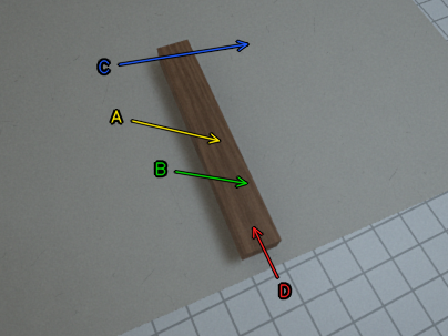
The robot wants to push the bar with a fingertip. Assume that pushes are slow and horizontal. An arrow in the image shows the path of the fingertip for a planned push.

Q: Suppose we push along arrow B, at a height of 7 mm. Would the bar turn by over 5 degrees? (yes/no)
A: yes
